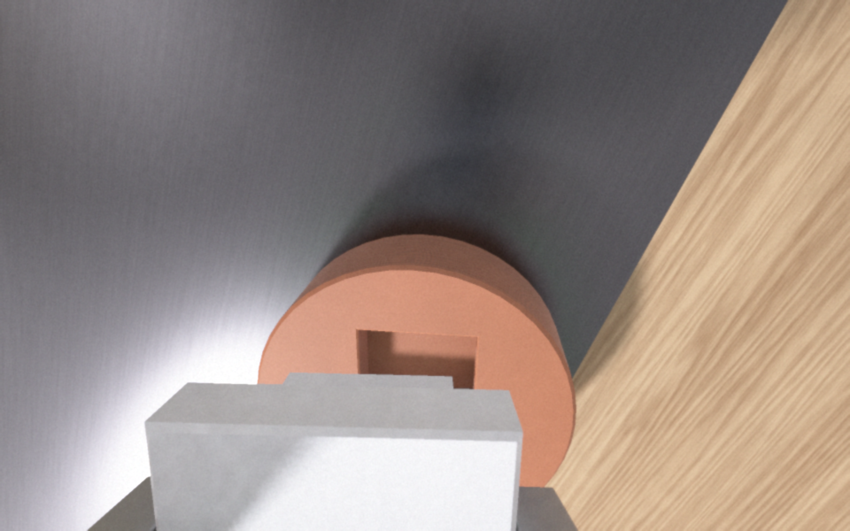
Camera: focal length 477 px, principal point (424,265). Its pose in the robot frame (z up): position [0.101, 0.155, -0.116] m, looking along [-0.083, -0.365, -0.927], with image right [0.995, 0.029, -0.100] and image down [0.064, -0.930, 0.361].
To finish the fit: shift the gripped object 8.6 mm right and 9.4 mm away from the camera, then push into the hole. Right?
Not yet. Swing the gripped object's tail end 3° left and 10° away from the camera, pivoting on its leading end. Then make that move, and slide it straight in.
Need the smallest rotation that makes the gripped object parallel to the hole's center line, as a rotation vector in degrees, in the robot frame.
[9, -5, 0]
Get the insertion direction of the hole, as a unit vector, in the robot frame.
[0.00, 0.00, -1.00]
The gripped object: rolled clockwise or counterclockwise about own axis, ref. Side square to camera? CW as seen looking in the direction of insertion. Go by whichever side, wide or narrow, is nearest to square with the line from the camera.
counterclockwise
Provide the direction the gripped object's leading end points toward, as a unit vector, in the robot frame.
[-0.08, -0.15, -0.98]
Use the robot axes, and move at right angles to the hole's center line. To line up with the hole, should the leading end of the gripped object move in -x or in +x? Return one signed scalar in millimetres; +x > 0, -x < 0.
+6.6
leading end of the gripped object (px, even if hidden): (371,425)
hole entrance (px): (416,372)
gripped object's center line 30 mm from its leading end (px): (351,514)
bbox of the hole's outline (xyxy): [357, 330, 477, 411]
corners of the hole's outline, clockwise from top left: (357,330), (477,337), (473,411), (360,403)
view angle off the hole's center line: 34°
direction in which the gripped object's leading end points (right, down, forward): [0.01, -0.22, 0.98]
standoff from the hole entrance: 40.5 mm
